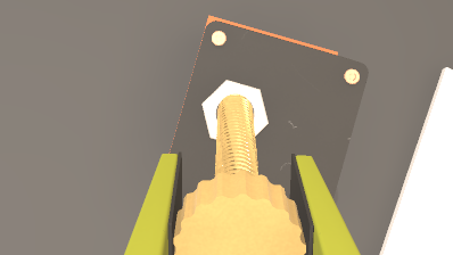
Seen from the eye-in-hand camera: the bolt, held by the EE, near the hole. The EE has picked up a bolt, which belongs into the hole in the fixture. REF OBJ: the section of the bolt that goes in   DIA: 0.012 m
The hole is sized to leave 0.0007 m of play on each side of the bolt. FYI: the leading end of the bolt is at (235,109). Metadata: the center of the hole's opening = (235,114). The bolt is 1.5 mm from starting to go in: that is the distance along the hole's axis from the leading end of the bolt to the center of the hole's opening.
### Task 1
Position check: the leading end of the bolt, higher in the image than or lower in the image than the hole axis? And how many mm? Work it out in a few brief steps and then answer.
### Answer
Tip at (235,109), hole at (235,114)
Gap along the axis ≈ 1.5 mm
Pushed straight in, it lands at (234,108)
Its miss has a component of 5.4 px toward the top of the picture
Scale that way ≈ 2.9 px/mm
Offset = 5.4 / 2.9 = 1.9 mm
Answer: 1.9 mm higher
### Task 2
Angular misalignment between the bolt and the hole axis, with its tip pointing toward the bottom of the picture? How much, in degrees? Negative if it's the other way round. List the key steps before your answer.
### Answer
Tip at (235,109)
50 mm back along its center line: (237,186)
If it were straight, that would be at (240,139)
The difference has a component of 48.2 px toward the bottom of the picture
At about 3.88 px/mm, that's 48.2 / 3.88 = 12.4 mm
Its tail end leans asin(12.4 / 50) = 14° that way, so its tip points toward the top of the picture
Answer: -14
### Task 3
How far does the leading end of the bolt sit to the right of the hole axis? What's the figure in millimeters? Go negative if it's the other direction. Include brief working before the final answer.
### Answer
Tip at (235,109), hole at (235,114)
Gap along the axis ≈ 1.5 mm
Pushed straight in, it lands at (234,108)
Its miss has a component of 0.2 px left
Scale that way ≈ 2.89 px/mm
Offset = 0.2 / 2.89 = 0.1 mm
Answer: -0.1
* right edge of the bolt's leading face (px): (251,109)
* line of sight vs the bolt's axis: 23°
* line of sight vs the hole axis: 9°
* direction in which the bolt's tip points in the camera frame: [0.04, -0.23, 0.97]
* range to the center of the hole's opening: 20.4 cm
